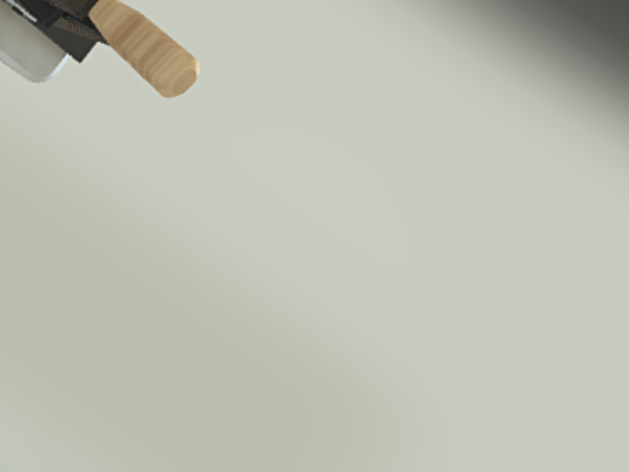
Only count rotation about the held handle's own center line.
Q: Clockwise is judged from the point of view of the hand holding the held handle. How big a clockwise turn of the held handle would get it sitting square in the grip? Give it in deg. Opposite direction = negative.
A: 4.5
